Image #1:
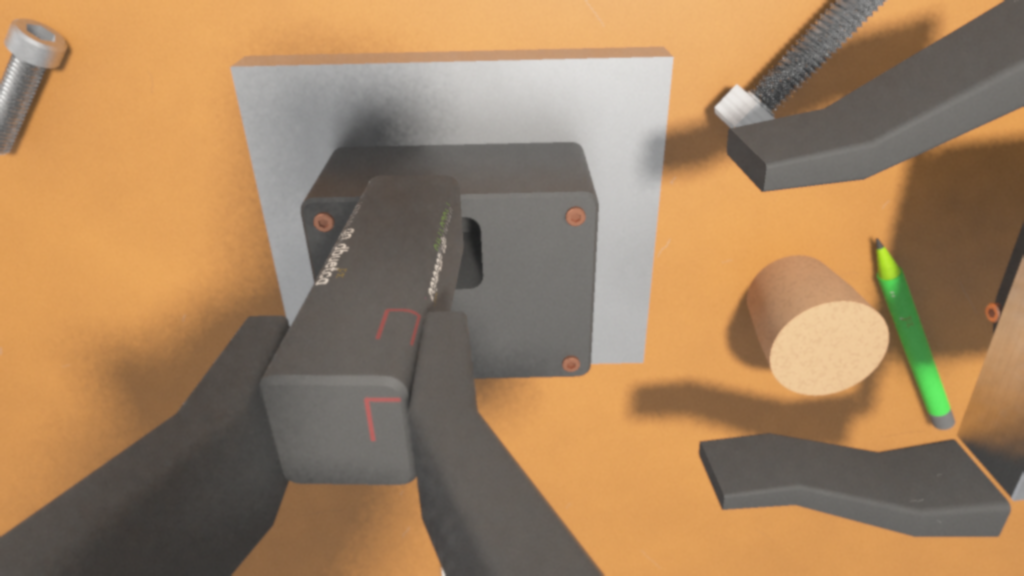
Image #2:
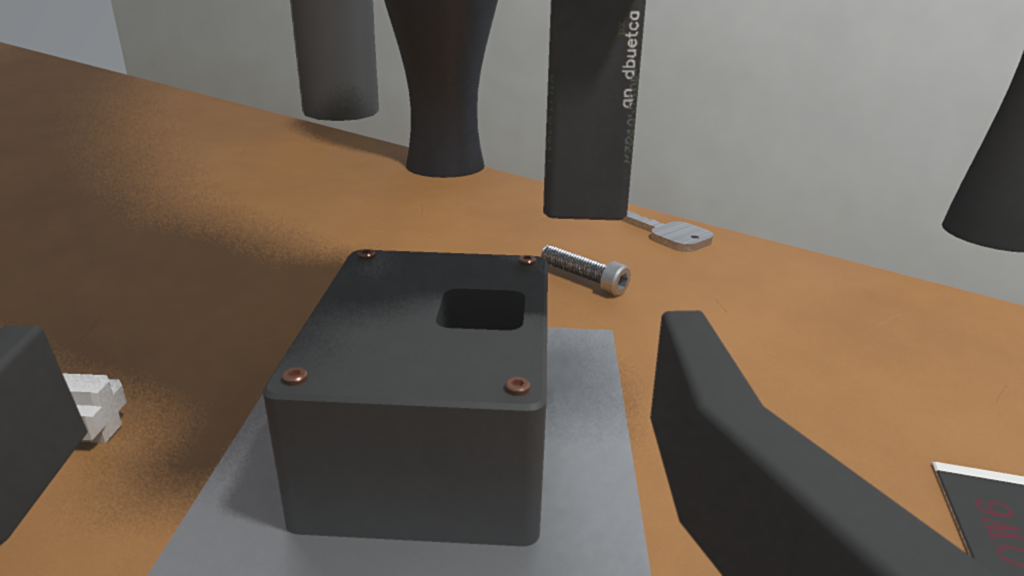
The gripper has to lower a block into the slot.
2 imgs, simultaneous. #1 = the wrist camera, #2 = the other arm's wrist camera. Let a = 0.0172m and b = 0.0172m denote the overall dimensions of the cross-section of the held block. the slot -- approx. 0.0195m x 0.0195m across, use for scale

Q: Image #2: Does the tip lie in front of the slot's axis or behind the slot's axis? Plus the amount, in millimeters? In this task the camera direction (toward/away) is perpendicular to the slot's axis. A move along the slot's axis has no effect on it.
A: 0.9 mm behind
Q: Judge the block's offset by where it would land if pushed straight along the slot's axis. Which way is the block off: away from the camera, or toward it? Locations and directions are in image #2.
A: away
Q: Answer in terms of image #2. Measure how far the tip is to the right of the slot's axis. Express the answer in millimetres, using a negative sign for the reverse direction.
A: 21.7
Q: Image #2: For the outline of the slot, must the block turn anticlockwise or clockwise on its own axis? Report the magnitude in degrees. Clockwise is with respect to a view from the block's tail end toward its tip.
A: 0 degrees
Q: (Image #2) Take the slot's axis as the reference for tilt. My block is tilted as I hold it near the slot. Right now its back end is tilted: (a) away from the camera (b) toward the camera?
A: a
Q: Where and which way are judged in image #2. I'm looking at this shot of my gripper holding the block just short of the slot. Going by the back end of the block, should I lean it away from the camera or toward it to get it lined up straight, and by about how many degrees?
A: Toward the camera, 3°
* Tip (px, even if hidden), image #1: (417, 216)
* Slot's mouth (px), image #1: (441, 254)
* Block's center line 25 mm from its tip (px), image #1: (393, 283)
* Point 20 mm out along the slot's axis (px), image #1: (434, 299)
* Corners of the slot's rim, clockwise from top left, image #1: (396, 218), (480, 216), (483, 288), (404, 290)
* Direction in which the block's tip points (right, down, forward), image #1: [0.04, -0.52, 0.85]
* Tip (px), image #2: (583, 208)
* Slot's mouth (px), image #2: (482, 308)
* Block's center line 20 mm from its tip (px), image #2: (589, 112)
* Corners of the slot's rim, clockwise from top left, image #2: (445, 287), (525, 290), (522, 331), (433, 327)
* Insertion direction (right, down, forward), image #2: [-0.02, 0.89, 0.45]
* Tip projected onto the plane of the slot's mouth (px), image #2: (576, 309)
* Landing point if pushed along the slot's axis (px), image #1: (429, 168)
